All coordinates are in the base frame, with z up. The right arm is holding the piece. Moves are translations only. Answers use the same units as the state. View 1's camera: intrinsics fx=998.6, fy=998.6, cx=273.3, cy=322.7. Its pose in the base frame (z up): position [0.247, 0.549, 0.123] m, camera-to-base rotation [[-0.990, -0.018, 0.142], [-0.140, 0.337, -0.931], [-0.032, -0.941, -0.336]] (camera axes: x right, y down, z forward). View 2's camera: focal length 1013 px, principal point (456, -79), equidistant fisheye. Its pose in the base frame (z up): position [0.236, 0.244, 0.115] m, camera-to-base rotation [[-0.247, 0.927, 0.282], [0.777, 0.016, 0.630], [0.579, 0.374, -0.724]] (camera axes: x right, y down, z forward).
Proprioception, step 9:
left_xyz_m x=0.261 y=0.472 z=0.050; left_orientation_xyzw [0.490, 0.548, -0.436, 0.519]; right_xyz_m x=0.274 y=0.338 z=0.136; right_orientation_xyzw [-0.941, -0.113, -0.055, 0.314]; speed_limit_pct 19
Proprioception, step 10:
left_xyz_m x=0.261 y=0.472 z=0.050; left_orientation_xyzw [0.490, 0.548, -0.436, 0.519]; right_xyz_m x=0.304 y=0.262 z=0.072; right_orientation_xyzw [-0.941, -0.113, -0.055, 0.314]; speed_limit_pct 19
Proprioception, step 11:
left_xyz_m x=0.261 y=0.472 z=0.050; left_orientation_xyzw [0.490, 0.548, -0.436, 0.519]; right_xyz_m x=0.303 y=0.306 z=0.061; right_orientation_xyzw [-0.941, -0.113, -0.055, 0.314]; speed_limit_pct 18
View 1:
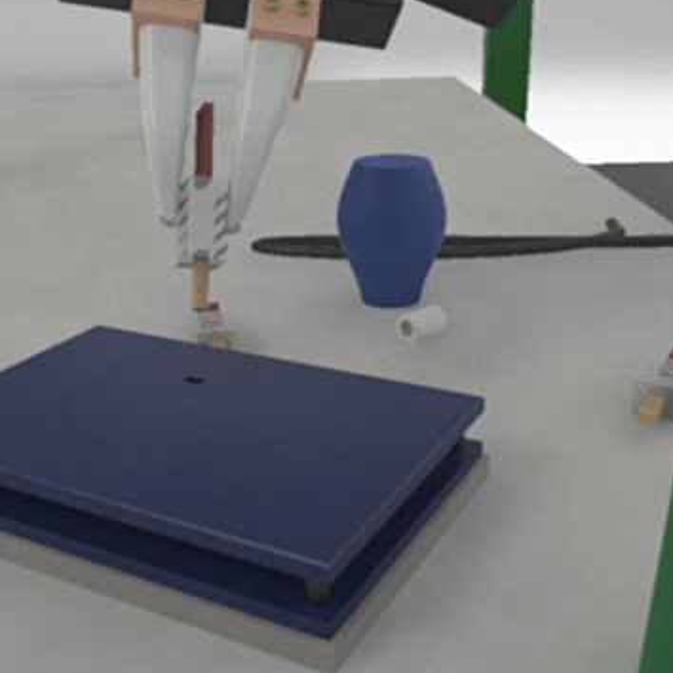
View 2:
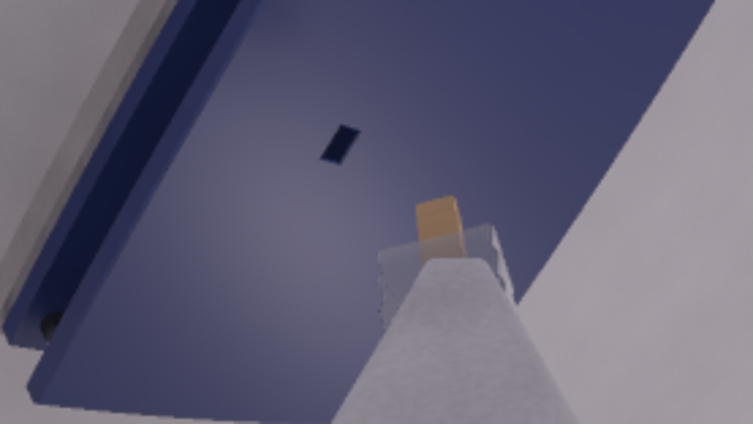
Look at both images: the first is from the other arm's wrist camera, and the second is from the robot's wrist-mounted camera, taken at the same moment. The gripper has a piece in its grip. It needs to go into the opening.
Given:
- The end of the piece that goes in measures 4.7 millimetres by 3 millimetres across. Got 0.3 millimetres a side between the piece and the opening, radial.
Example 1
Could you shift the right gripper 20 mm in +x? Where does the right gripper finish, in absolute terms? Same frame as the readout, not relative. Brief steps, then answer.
Now at x=0.303 y=0.306 z=0.061
Move by x=0.020 y=0.000 z=0.000
x: 0.303 + 0.020 = 0.323
y: 0.306 + 0.000 = 0.306
z: 0.061 + 0.000 = 0.061
So: x=0.323 y=0.306 z=0.061
